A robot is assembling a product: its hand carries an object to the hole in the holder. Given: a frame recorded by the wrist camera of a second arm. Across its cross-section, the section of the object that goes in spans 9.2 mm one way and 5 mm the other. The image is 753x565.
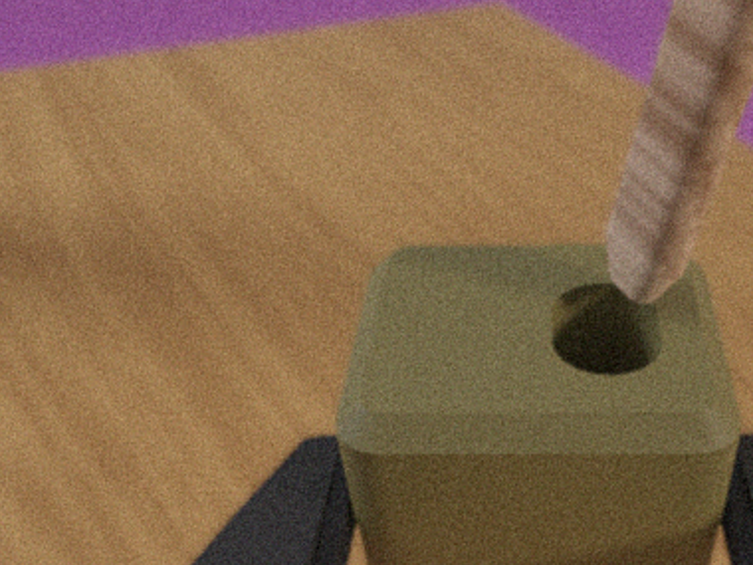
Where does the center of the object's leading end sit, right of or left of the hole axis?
Right
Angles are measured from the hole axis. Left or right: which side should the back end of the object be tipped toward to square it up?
Left
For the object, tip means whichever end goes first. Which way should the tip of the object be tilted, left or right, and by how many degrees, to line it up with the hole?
Right, 12 degrees
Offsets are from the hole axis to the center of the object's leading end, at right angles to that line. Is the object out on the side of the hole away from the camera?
Yes
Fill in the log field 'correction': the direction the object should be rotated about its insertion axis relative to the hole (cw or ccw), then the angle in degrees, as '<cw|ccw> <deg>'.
cw 31
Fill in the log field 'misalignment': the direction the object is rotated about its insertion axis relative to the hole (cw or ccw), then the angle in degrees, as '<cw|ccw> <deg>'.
ccw 31
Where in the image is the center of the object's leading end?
(632, 286)
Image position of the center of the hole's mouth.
(605, 326)
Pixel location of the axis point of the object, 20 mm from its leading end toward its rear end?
(702, 76)
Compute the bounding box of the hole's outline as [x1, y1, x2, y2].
[551, 283, 662, 375]
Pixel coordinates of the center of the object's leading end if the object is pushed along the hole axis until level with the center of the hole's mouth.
(631, 296)
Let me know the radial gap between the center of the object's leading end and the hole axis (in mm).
6 mm
